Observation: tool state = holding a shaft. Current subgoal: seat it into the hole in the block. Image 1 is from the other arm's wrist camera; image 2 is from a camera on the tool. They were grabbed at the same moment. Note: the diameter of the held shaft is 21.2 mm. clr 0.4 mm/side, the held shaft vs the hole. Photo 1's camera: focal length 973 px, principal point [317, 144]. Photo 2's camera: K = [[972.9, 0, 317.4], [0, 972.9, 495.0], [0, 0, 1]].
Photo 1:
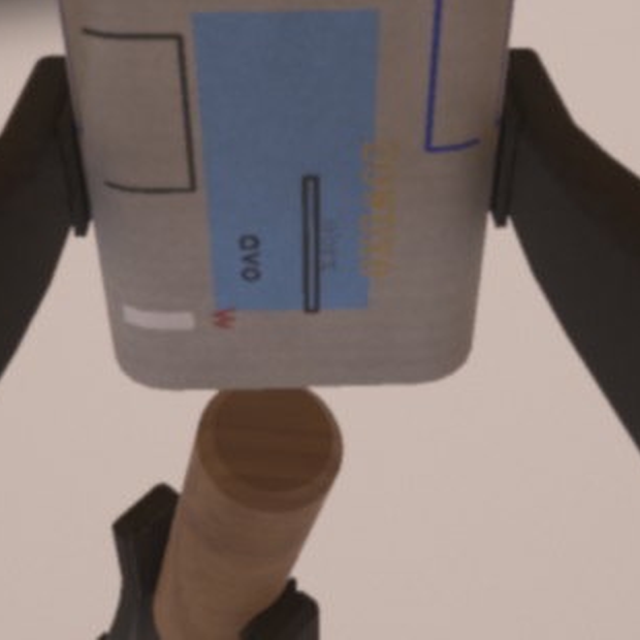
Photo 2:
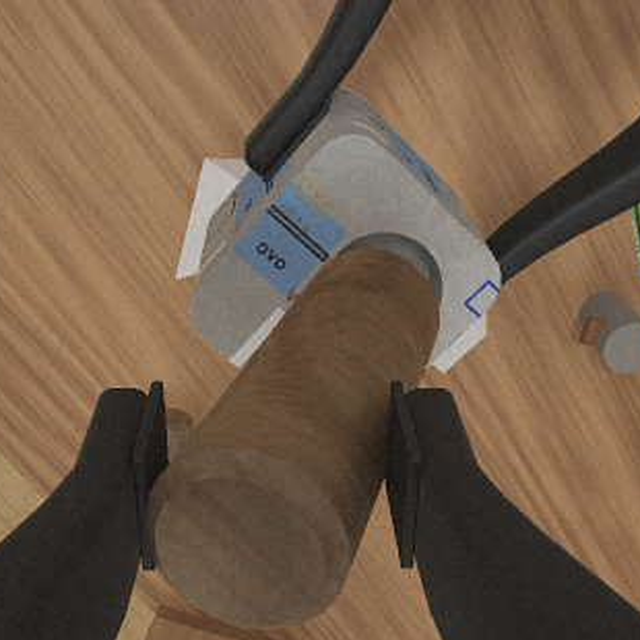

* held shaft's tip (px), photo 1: [273, 433]
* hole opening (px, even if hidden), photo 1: [325, 280]
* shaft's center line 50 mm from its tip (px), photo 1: [222, 574]
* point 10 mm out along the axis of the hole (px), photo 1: [325, 337]
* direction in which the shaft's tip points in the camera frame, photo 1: [0.21, -0.70, -0.68]
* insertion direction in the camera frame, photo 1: [0.00, -0.83, -0.55]
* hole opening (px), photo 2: [382, 292]
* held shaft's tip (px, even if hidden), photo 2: [373, 312]
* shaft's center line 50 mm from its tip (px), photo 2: [285, 469]
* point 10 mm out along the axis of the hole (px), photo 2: [388, 312]
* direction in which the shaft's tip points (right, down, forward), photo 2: [0.24, -0.50, 0.83]
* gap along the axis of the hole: 26.6 mm
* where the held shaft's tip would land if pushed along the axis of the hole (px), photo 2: [360, 259]
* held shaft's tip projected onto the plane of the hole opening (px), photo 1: [268, 291]
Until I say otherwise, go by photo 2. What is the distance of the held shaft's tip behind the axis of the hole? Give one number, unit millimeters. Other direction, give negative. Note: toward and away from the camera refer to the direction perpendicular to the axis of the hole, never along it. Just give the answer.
-7.1
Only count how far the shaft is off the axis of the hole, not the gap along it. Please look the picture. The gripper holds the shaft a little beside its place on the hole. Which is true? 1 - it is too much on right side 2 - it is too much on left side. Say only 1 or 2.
2
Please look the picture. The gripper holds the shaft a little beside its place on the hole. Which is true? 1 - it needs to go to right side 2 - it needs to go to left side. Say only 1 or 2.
1
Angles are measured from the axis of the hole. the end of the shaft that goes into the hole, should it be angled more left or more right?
left
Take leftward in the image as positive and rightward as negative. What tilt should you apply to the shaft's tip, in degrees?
15°
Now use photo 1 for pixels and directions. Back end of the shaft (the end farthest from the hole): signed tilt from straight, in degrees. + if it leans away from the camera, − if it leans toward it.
11°
